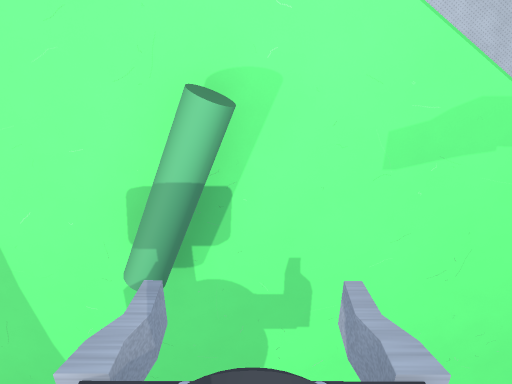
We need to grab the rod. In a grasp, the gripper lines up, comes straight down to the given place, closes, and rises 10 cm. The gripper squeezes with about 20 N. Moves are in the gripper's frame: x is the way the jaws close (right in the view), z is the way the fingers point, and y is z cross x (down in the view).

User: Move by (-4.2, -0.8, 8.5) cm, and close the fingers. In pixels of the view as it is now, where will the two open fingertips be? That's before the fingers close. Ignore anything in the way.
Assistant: (124, 192) and (240, 192)

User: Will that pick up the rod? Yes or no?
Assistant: Yes
